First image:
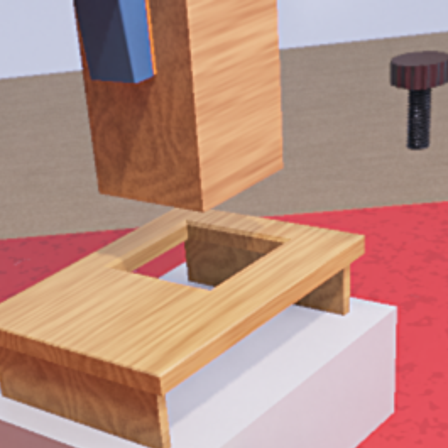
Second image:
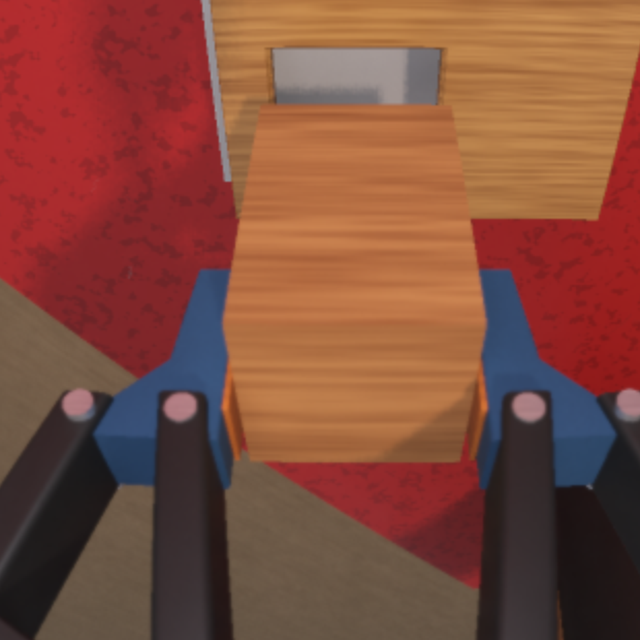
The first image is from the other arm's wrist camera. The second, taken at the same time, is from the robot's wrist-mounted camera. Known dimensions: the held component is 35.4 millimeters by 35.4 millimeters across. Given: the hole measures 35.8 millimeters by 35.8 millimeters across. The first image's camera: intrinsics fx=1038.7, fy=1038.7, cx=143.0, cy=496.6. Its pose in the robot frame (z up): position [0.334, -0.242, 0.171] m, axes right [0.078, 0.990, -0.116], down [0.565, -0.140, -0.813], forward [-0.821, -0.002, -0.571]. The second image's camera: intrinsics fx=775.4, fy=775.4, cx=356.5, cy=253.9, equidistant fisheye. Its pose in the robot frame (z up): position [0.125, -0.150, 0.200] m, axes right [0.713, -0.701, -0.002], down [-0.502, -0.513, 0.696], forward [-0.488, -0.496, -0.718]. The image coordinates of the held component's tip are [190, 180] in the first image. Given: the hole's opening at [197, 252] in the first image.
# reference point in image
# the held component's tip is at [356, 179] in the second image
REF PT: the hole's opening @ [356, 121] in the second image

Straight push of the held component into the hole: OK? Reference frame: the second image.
Yes. It's lined up and straight, so guide it straight in.
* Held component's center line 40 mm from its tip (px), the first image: [177, 21]
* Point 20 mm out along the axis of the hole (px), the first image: [190, 182]
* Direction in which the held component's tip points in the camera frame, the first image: [0.11, 0.81, 0.57]
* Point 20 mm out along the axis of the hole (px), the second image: [356, 178]
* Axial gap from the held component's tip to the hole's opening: 20 mm
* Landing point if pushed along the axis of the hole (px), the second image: [356, 121]
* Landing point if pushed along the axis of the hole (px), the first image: [197, 252]
